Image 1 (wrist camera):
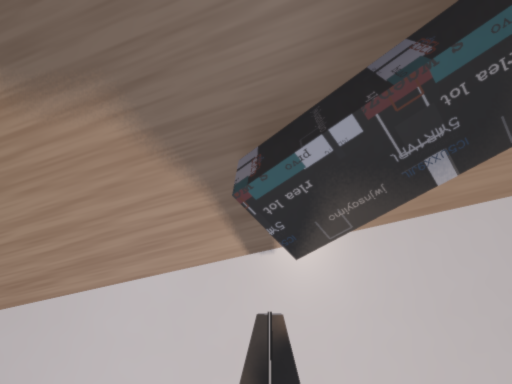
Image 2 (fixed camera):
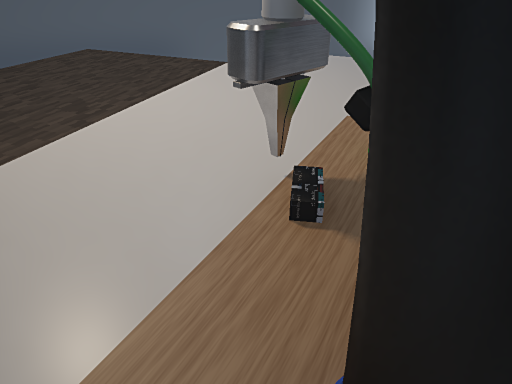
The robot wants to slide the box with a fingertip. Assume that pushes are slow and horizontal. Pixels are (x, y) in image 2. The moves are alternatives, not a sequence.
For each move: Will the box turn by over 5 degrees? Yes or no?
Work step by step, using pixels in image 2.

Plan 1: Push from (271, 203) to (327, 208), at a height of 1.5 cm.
Center of mass: (306, 192)
Looking along the push, its line passes 3.5 cm right of the center of mass.
Pushing on the right turns it counterclockwise.
Answer: Yes

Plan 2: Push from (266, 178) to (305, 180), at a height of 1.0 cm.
Center of mass: (306, 192)
Looking along the push, its line passes 2.9 cm left of the center of mass.
Pushing on the left turns it clockwise.
Answer: Yes

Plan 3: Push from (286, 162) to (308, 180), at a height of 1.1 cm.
Center of mass: (306, 192)
Looking along the push, its line passes 1.7 cm left of the center of mass.
Pushing on the left turns it clockwise.
Answer: Yes
